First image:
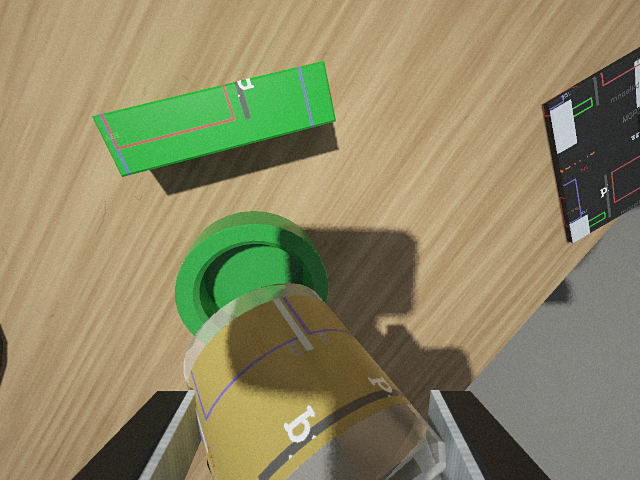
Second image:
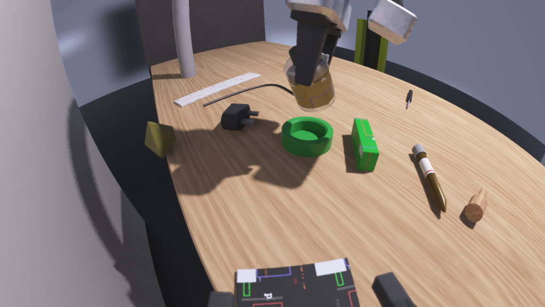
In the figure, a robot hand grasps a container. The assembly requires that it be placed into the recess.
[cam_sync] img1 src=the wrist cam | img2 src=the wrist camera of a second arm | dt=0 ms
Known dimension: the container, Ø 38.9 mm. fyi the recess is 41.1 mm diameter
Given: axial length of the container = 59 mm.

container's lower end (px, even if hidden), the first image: (259, 338)
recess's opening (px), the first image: (255, 295)
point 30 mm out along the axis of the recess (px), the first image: (256, 348)
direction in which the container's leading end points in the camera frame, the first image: [-0.52, -0.49, 0.70]
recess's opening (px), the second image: (307, 128)
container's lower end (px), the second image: (316, 99)
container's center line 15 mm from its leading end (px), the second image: (313, 88)
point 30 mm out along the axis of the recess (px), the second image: (308, 103)
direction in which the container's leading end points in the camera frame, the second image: [0.37, 0.56, 0.74]
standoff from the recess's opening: 36.1 mm
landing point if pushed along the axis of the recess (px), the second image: (314, 130)
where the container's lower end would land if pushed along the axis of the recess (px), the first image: (257, 276)
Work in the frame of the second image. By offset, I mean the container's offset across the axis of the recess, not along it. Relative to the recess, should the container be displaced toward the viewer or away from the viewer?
Away from the viewer
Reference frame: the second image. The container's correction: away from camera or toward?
Away from the camera.
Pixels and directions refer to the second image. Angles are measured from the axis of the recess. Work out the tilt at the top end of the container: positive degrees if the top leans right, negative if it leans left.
-16°
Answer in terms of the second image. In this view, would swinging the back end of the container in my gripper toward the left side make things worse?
Yes
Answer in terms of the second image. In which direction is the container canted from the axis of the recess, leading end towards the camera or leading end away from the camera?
away
